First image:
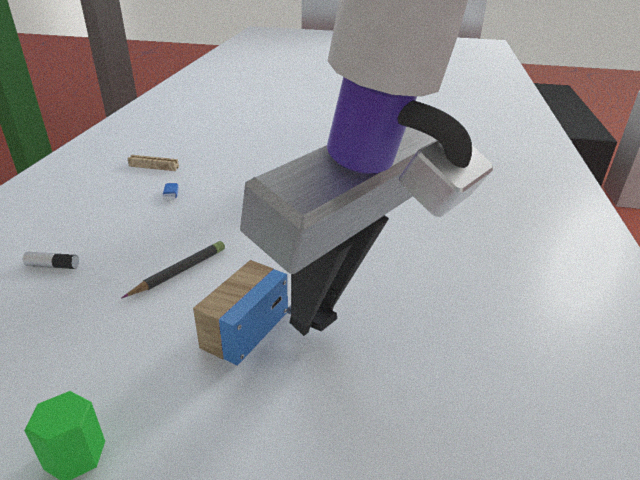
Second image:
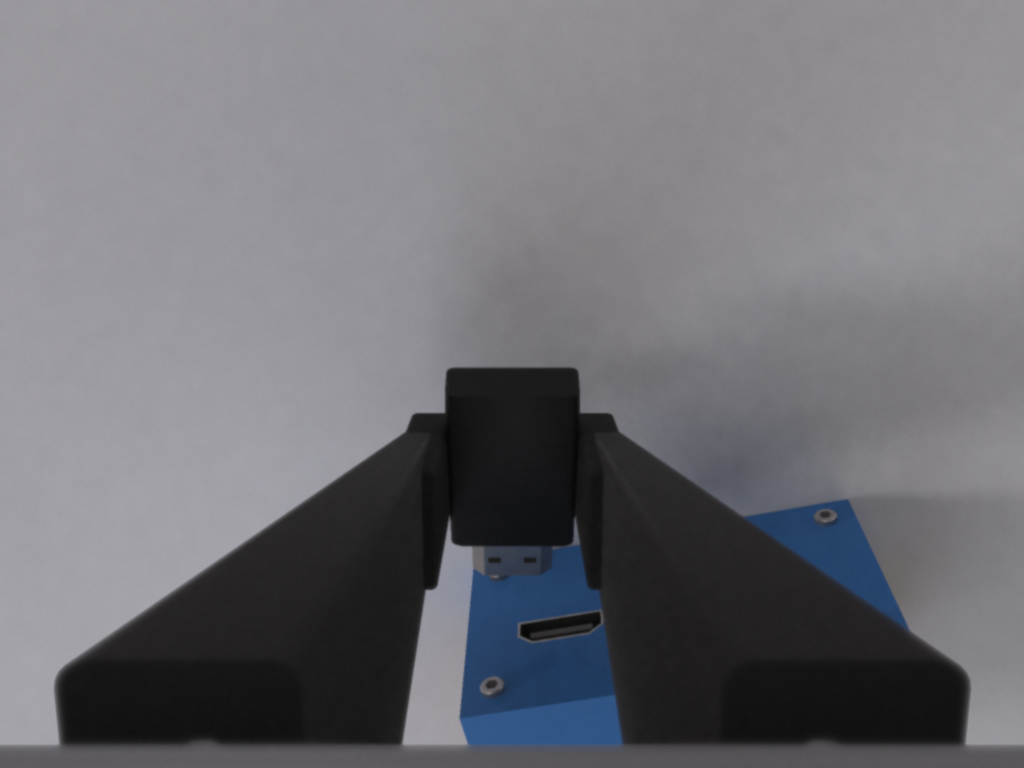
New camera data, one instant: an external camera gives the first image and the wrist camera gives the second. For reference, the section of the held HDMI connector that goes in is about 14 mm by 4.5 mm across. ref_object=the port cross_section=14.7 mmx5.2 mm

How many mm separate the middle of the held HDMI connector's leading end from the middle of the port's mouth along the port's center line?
11.5 mm
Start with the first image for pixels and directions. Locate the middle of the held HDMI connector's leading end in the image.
(292, 306)
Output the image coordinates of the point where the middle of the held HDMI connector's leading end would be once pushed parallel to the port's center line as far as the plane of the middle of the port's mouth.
(280, 302)
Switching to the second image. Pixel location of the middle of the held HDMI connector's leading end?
(512, 566)
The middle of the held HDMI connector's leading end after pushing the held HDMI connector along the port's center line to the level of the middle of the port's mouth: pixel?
(526, 617)
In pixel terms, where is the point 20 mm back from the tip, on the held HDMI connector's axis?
(512, 486)
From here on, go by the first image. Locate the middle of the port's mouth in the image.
(276, 302)
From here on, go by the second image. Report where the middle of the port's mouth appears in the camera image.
(560, 627)
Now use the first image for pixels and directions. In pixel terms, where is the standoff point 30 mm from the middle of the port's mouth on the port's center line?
(307, 314)
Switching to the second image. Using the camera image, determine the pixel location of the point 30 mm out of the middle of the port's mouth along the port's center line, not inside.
(524, 487)
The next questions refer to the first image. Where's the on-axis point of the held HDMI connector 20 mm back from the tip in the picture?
(308, 313)
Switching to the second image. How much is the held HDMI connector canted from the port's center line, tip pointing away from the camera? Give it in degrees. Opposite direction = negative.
14
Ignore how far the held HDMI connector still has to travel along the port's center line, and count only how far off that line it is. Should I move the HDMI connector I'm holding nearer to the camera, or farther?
I should move it nearer.
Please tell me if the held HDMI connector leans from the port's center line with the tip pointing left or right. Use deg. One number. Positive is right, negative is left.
-10
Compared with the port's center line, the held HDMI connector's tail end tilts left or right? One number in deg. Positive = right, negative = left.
10
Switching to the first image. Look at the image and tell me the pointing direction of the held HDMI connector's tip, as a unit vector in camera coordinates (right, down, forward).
[-0.73, -0.20, 0.66]
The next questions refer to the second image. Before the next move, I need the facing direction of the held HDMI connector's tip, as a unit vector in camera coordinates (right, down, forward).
[0.00, 0.78, 0.63]
